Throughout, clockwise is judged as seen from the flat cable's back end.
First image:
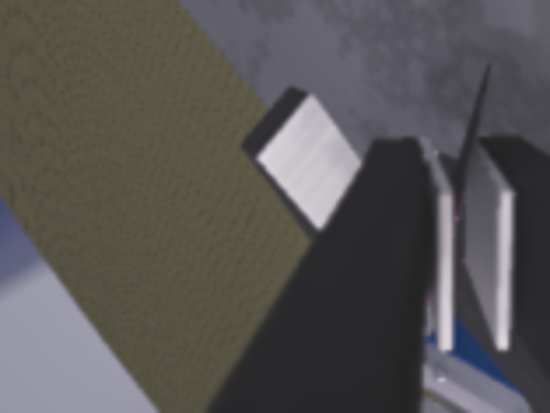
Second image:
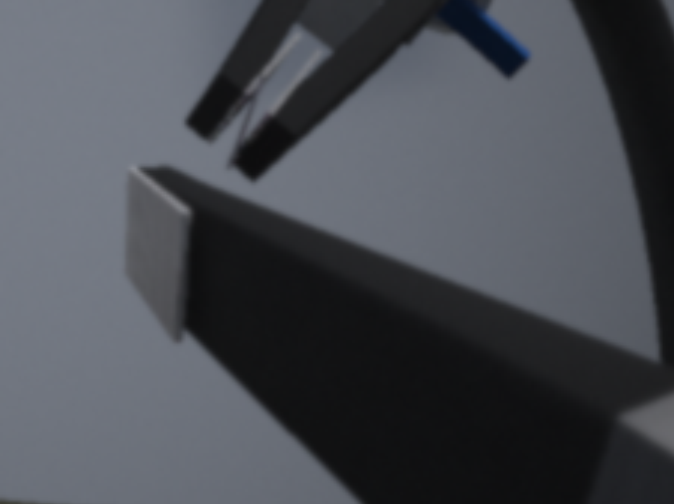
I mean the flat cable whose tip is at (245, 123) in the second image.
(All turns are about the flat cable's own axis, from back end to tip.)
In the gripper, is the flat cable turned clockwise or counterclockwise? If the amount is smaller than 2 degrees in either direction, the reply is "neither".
Clockwise
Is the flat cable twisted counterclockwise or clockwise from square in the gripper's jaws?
Clockwise
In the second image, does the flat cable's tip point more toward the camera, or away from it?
Toward
